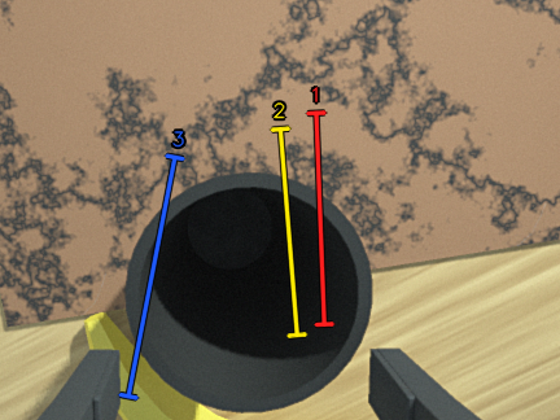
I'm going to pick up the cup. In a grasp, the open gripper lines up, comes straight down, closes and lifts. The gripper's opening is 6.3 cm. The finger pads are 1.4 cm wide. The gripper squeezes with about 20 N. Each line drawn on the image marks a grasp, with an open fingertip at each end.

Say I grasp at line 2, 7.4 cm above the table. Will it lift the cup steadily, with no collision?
No.
